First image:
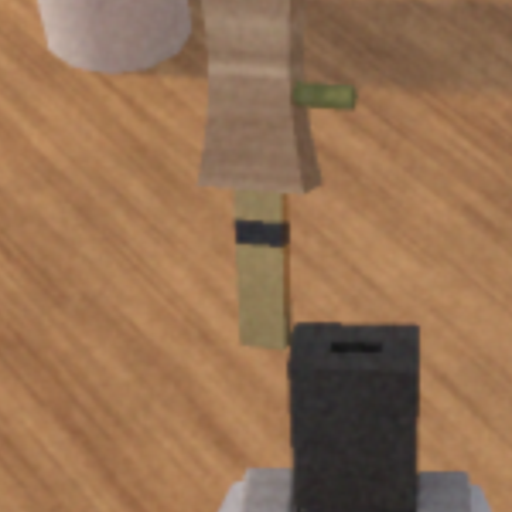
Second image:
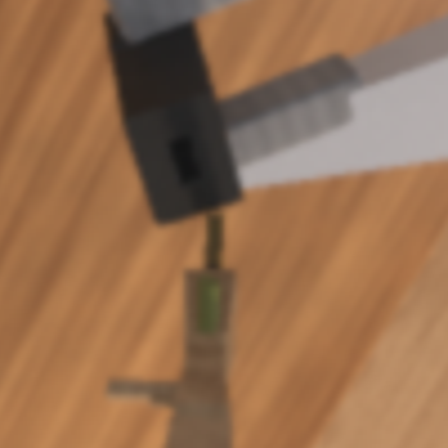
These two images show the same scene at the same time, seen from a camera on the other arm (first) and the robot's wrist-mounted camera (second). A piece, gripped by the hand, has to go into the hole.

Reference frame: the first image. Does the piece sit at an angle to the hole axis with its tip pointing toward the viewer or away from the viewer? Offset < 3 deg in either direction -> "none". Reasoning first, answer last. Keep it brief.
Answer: If it were straight, the piece would be seen about 63° from end-on
It's seen about 72° from end-on
Its back end leans 72 - 63 = 9° away from the viewer, so its tip points toward the viewer
So: toward
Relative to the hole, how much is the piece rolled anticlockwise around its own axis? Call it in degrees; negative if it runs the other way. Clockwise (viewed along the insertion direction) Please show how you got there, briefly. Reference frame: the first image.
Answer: Across its tip, its midline runs from (243, 342) to (288, 348)
Matched to the hole, that would run from (242, 345) to (290, 346)
So it's rolled about 16° clockwise
So: -16
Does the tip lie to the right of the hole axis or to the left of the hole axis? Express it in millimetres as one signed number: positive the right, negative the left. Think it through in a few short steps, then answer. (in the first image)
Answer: Tip at (266, 345), hole at (355, 345)
Gap along the axis ≈ 0.4 mm
Pushed straight in, it lands at (266, 348)
Its miss has a component of 88.8 px to the left
Scale that way ≈ 9.93 px/mm
Offset = 88.8 / 9.93 = 8.9 mm
So: -8.9
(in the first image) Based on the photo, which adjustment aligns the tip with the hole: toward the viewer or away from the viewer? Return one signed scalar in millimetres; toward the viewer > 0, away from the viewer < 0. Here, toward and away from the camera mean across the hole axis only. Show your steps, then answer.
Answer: The first image: tip at (266, 345), hole at (355, 345)
The second image: tip at (216, 232), hole at (184, 161)
Let g be the gap along the axis, d the offset away from the first image's camera, and s the offset to the right in the first image
s ≈ -8.9 mm
In the first image it looks 0.1 mm out along the axis: 0.89 g + 0.46 d + 0.02 s = 0.1
In the second image it looks 1.6 mm across the axis (right is positive): -0.99 d - 0.15 s = 1.6
Solving: g = 0.5 mm, d = -0.3 mm
So: -0.3
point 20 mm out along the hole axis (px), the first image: (352, 150)
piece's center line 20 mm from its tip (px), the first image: (259, 138)
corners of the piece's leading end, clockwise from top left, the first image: (240, 345), (247, 340), (292, 345), (285, 350)
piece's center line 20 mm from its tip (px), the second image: (208, 337)
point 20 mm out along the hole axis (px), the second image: (206, 257)
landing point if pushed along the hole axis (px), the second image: (215, 230)
